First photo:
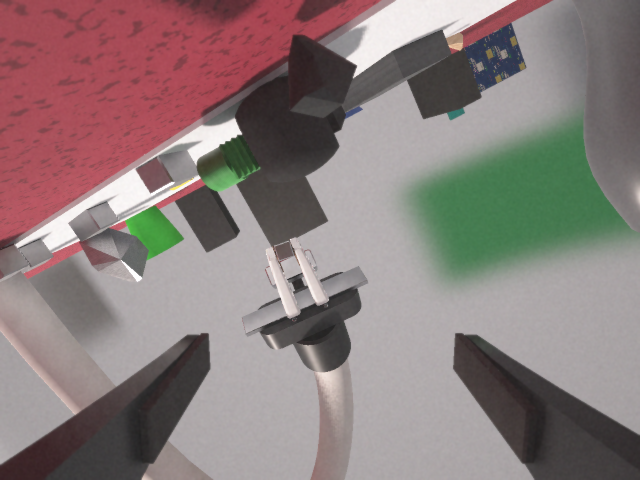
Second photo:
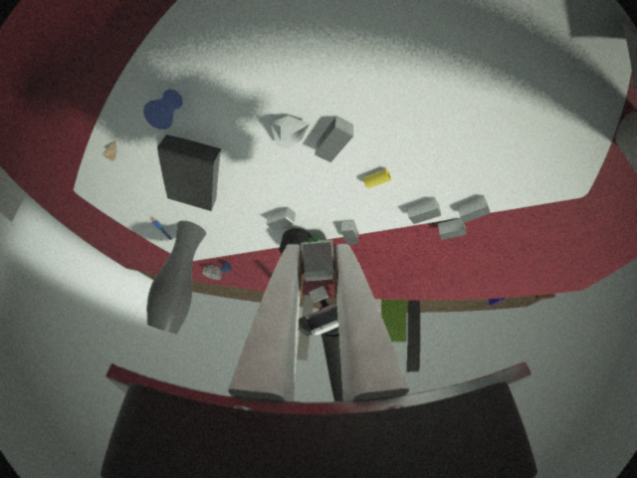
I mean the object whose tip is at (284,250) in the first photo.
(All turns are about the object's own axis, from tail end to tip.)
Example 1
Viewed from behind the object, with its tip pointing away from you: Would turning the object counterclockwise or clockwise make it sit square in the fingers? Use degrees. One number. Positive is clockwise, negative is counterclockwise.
4
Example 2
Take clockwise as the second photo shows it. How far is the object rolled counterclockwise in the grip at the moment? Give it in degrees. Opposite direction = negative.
4
